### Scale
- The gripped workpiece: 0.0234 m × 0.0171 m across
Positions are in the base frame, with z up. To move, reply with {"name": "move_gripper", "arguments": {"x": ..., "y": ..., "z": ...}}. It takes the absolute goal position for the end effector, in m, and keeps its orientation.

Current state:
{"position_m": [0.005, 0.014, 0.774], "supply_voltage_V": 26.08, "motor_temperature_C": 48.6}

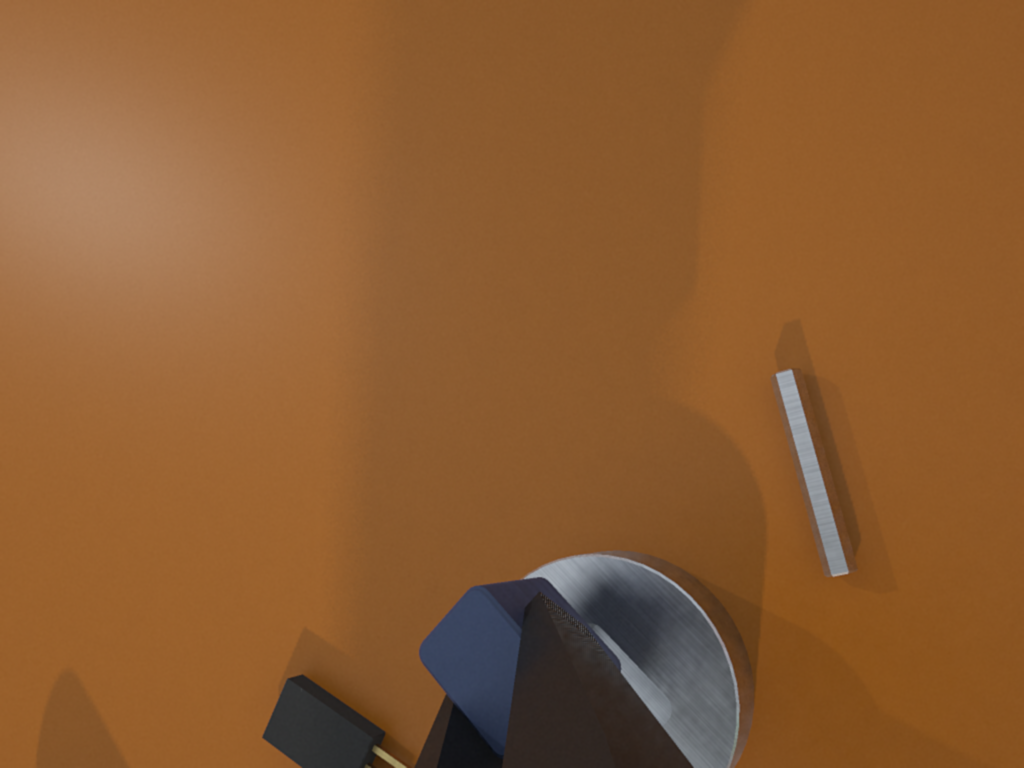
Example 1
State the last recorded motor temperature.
48.6 C
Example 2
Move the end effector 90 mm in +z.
{"name": "move_gripper", "arguments": {"x": 0.005, "y": 0.014, "z": 0.864}}
